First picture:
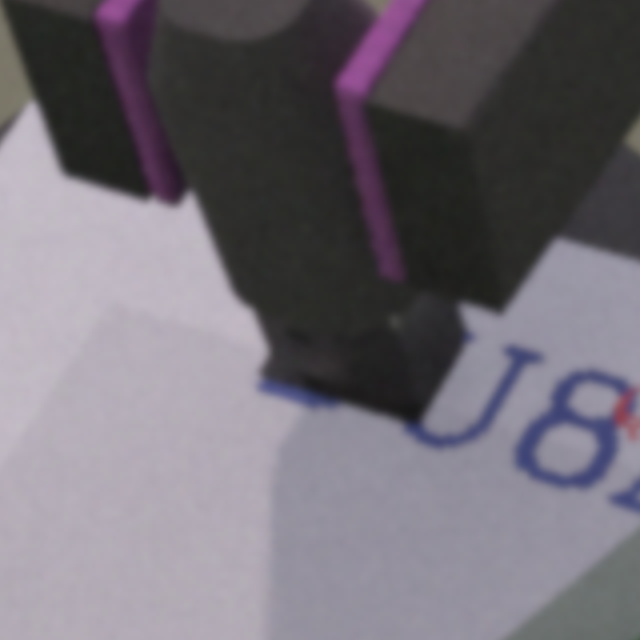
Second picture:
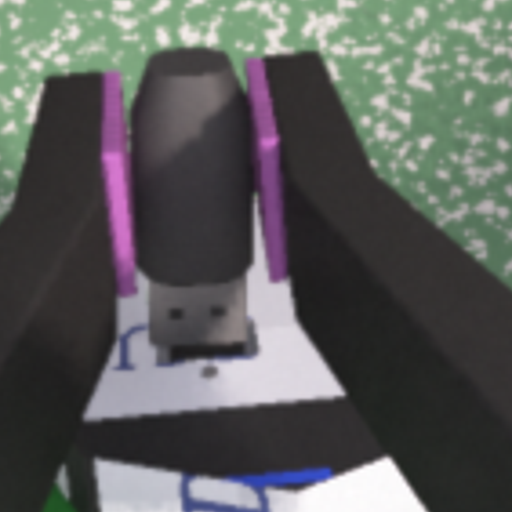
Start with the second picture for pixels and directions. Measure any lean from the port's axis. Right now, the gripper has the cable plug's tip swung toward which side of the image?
Left
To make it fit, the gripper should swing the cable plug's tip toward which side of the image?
Right
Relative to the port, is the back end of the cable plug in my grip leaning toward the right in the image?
Yes
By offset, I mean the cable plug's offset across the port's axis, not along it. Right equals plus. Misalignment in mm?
-0.9 mm
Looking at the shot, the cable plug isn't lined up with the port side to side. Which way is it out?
Left
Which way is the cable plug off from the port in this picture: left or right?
left
